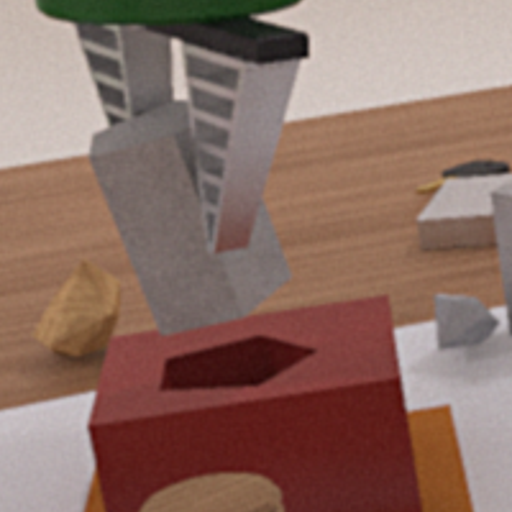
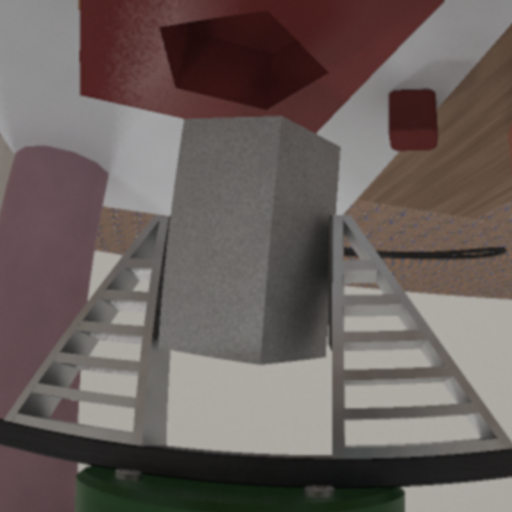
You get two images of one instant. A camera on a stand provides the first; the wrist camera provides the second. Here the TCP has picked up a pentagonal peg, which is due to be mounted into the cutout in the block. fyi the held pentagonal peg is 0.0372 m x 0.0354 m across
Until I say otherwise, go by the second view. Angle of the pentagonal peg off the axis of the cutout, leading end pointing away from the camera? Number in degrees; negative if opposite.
-10

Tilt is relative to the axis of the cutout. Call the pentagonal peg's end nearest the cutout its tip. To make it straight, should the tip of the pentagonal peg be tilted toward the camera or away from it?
The tip should be tilted 10° away from the camera.

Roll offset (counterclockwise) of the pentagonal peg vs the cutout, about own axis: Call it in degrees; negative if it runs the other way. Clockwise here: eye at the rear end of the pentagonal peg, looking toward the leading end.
2

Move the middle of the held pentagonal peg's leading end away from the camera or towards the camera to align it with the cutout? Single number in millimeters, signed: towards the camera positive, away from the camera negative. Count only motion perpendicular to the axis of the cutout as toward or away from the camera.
1.2

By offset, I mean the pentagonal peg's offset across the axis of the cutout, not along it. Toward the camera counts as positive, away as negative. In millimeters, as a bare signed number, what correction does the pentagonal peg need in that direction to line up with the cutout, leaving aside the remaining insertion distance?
1.2

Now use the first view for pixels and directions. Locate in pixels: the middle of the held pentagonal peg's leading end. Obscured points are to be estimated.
(220, 301)

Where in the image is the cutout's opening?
(232, 363)

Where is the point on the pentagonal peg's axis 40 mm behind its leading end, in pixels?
(164, 158)

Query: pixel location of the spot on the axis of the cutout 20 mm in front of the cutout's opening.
(219, 291)

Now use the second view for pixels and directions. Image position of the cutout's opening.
(238, 64)

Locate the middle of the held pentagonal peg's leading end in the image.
(258, 139)

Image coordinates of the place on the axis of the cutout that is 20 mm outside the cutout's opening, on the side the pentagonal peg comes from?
(227, 135)

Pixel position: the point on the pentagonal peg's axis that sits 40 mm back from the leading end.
(242, 310)

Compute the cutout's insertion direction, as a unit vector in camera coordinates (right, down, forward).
[0.04, -0.92, 0.39]

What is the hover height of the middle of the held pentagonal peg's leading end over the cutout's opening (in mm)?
19.6 mm

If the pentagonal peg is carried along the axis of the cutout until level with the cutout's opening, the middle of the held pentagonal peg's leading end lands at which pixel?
(267, 71)

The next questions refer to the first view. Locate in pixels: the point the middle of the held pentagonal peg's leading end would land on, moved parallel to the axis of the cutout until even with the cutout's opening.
(233, 372)
